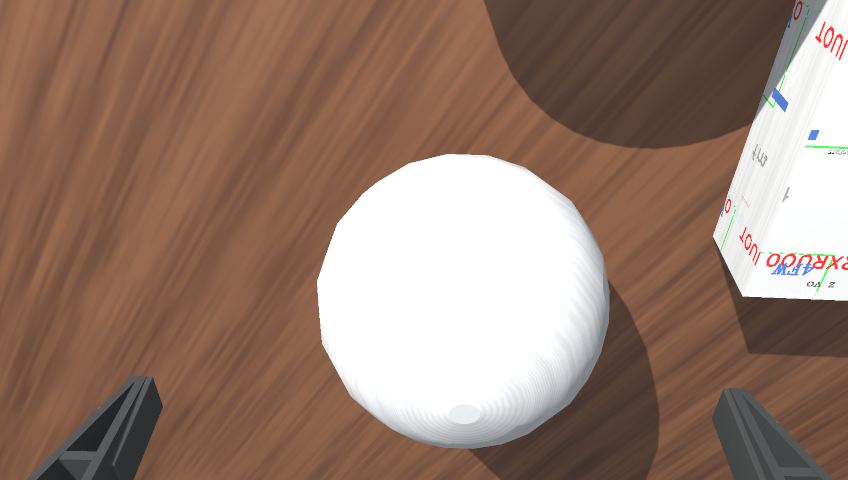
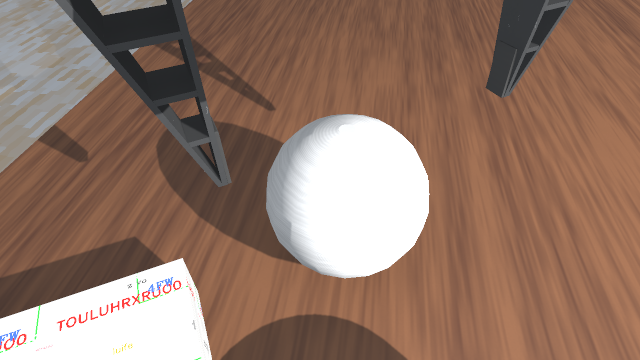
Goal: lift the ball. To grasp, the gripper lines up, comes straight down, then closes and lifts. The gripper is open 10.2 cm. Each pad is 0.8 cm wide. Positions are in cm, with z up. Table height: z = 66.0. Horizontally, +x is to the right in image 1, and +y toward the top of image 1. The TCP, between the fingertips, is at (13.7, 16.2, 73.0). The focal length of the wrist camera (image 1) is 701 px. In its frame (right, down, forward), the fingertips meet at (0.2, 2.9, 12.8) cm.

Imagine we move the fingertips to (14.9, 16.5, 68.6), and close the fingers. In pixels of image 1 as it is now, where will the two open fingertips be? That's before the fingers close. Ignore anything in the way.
(270, 234) and (715, 242)

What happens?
It's held firmly, and lifts cleanly.
